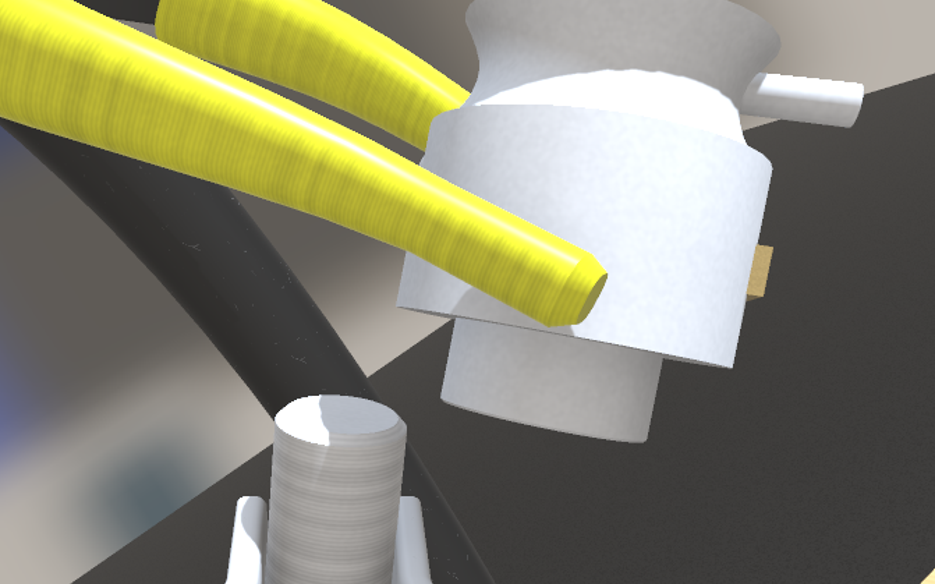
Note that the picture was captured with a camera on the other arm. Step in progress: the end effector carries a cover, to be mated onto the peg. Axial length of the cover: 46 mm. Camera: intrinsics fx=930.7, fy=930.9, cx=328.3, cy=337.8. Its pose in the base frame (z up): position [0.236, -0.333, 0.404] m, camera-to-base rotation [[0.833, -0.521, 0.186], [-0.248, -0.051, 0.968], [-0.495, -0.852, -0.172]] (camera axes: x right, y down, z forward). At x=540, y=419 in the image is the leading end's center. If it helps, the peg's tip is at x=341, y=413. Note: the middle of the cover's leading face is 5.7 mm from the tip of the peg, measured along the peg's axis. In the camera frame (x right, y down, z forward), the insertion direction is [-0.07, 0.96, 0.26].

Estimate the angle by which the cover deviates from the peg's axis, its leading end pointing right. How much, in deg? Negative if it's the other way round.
-4.6

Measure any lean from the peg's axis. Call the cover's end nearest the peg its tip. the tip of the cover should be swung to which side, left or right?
right

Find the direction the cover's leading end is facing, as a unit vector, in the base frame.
[-0.66, 0.02, -0.75]

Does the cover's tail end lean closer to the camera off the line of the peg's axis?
no

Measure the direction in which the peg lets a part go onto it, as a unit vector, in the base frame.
[-0.52, 0.22, -0.83]

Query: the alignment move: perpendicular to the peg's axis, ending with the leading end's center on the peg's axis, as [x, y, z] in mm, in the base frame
[-14.5, 18.0, 13.8]

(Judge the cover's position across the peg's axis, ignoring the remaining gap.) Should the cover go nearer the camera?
No

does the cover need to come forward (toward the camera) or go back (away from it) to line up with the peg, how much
back, 9.7 mm

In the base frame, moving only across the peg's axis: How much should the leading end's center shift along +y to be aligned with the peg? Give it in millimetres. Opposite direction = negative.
18.0

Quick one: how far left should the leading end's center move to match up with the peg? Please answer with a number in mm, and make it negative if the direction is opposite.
25.1

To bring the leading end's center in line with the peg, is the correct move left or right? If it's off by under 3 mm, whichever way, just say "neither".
left

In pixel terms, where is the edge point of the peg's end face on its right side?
x=398, y=420

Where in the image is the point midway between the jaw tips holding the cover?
x=648, y=269

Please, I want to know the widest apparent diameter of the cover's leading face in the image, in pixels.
210 px

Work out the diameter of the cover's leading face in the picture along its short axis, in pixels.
15 px

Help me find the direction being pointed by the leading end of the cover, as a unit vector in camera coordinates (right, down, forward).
[-0.19, 0.98, 0.03]

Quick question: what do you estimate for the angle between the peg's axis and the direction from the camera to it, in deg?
70.6°

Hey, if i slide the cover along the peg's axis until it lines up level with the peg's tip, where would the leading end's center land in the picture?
x=534, y=463

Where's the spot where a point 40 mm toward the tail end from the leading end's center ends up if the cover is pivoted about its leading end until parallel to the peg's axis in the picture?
x=589, y=76
